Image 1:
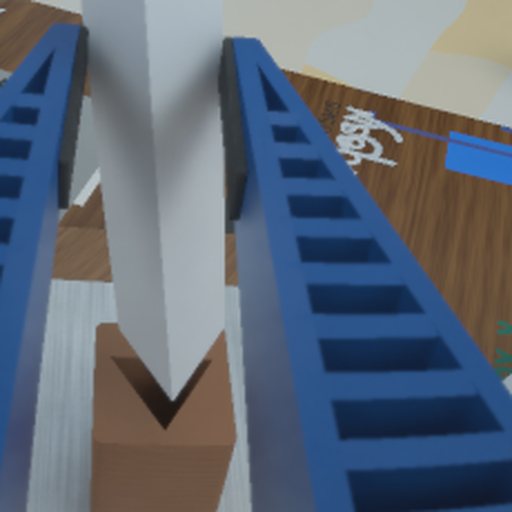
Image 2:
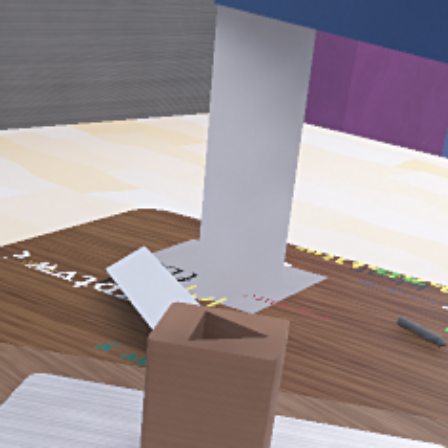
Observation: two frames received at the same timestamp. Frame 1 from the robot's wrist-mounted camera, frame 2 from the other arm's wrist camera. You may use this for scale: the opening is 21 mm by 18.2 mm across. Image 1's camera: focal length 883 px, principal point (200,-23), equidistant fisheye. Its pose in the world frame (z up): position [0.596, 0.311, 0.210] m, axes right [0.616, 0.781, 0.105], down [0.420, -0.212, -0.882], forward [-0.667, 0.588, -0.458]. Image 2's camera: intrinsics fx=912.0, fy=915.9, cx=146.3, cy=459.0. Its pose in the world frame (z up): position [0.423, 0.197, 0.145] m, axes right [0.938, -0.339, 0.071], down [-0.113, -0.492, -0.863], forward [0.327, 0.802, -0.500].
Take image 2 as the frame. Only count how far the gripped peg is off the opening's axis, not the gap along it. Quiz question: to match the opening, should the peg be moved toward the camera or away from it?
Toward it

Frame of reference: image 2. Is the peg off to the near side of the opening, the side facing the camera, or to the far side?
far

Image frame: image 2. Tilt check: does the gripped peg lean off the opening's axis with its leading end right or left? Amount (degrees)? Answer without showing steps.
right, 1°

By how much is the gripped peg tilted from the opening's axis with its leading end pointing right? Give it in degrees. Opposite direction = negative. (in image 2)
1

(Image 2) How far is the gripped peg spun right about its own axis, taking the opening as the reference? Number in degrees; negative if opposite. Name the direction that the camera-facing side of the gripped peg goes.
-2

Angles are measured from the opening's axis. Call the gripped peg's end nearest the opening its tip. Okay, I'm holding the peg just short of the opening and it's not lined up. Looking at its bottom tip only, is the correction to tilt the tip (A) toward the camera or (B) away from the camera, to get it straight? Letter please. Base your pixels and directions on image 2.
A

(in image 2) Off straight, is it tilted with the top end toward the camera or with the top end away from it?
Top toward

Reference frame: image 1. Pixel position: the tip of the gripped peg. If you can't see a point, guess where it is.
(172,351)

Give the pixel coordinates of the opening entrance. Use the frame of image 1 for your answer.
(162,381)

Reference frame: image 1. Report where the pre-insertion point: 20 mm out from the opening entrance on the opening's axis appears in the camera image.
(171,319)

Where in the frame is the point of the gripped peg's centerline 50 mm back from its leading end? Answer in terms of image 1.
(158,151)

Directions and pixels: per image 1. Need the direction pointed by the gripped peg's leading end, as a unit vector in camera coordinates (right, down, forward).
[0.02, 0.88, 0.47]

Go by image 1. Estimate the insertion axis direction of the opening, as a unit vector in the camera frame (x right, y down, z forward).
[-0.11, 0.88, 0.46]

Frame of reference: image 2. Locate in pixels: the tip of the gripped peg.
(230,284)

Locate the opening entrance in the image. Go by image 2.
(221,329)

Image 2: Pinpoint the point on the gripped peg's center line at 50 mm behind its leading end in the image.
(253,60)

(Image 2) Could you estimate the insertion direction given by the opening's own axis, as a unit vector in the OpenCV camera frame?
[-0.07, 0.86, 0.50]

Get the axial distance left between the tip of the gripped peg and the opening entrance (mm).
11.1 mm

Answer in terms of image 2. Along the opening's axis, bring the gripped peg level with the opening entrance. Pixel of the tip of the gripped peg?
(225,328)

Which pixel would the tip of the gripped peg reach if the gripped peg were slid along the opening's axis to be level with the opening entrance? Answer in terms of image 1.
(167,384)
